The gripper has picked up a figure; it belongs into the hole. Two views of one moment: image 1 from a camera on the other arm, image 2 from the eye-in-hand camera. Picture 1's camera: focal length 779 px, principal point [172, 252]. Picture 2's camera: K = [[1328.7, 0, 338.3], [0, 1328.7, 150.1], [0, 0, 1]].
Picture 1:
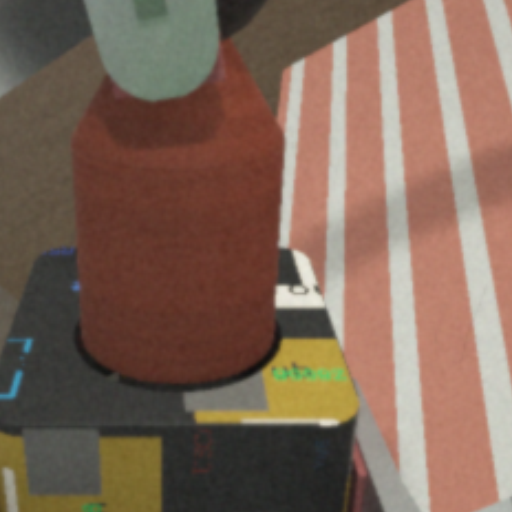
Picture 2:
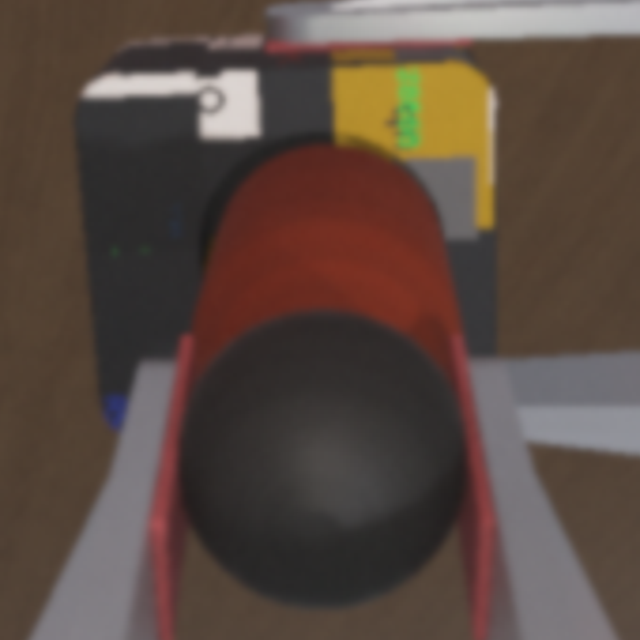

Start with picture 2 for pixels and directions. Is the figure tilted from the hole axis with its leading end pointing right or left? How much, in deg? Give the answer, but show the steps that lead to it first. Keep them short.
Leading end at [330, 251]
50 mm back along its center line: [322, 455]
If it were straight, that would be at [334, 455]
The difference has a component of 12.1 px left
At about 12.39 px/mm, that's 12.1 / 12.39 = 1.0 mm
Its back end leans asin(1.0 / 50) = 1° that way, so its leading end points right
=> right, 1 degree
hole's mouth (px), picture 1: [177, 330]
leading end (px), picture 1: [177, 332]
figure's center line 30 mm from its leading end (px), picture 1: [178, 118]
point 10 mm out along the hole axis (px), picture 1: [178, 266]
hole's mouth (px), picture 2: [322, 250]
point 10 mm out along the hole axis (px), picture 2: [322, 280]
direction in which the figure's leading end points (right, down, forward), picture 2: [0.01, -0.26, 0.97]
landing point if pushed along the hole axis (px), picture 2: [330, 250]
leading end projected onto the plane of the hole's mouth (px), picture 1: [177, 334]
